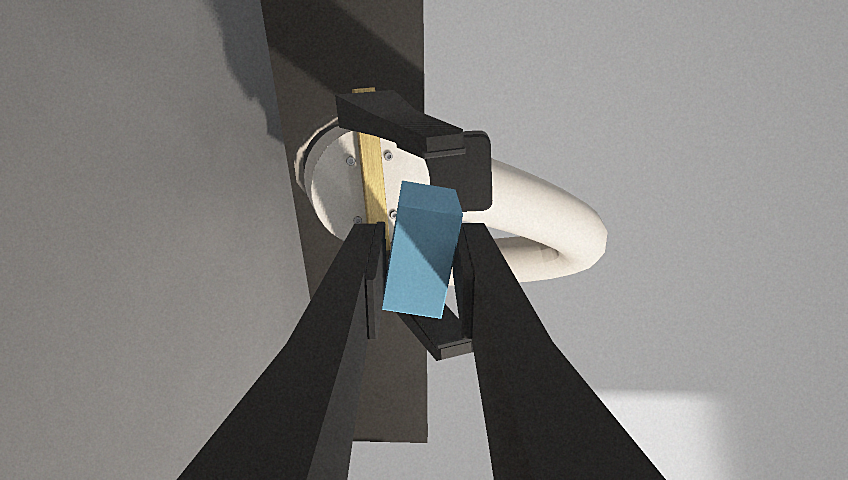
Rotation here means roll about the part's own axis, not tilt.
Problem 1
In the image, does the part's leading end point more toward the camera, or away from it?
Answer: away
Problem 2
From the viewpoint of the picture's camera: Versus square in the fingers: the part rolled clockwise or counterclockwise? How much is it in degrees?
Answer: 10.1° clockwise
